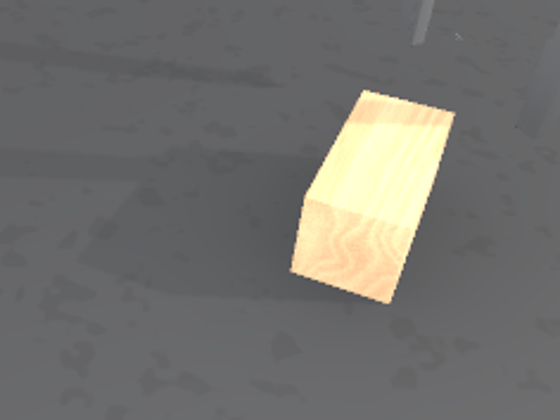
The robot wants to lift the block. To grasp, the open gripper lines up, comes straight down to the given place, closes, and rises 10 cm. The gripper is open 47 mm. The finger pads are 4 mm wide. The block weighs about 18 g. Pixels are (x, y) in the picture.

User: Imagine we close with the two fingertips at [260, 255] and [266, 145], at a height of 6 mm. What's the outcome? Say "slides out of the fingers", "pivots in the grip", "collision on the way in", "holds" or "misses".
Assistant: misses
